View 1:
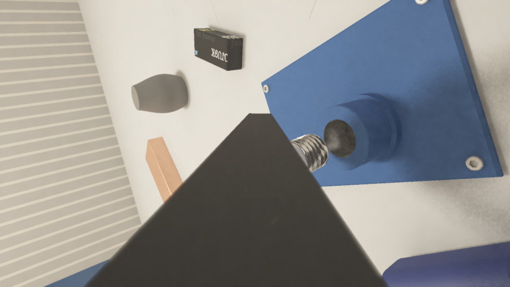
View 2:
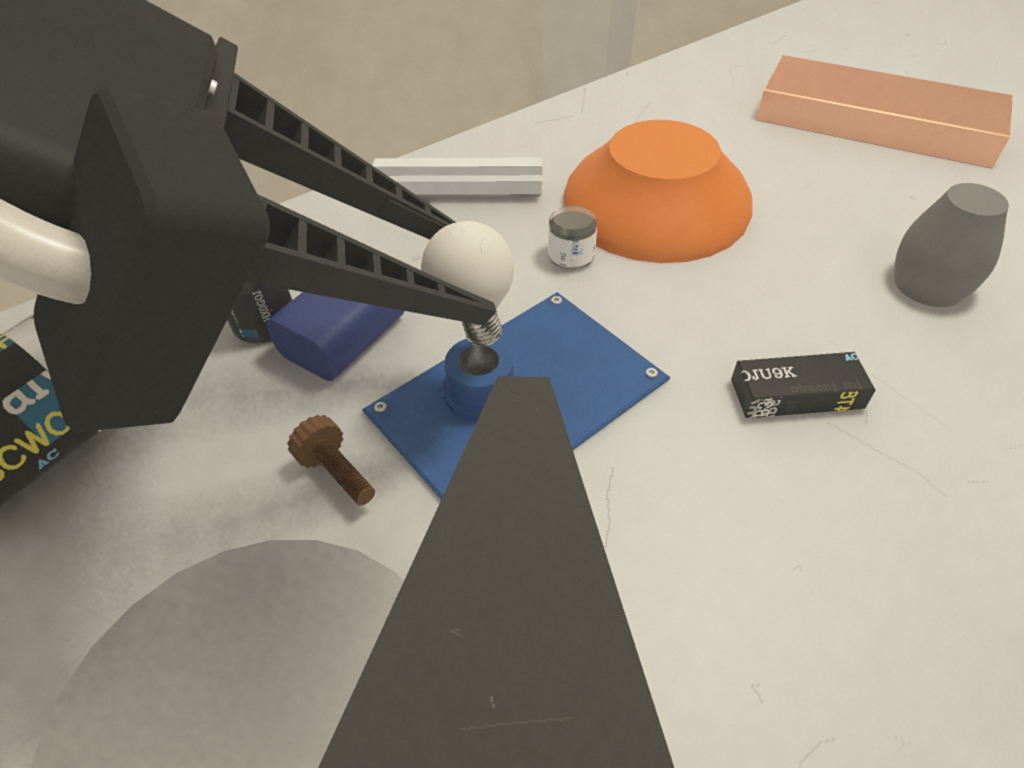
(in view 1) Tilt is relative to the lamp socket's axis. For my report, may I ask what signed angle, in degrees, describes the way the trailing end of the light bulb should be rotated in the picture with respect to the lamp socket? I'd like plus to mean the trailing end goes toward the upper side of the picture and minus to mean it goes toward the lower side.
+4°
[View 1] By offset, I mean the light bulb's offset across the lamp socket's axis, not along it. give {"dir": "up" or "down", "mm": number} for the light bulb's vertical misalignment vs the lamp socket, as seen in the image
{"dir": "down", "mm": 1.0}
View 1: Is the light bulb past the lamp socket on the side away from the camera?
Yes
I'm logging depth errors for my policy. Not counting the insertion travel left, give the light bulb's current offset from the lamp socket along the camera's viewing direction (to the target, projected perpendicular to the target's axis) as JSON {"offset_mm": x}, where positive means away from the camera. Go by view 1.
{"offset_mm": 4.6}
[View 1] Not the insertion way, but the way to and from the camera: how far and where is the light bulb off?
4.6 mm too far from the camera
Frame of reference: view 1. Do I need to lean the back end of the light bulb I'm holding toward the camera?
No.
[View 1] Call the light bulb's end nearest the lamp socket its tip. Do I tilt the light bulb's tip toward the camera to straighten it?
Yes.
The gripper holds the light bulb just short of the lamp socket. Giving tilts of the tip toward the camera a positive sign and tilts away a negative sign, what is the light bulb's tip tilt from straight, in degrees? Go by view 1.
-6°
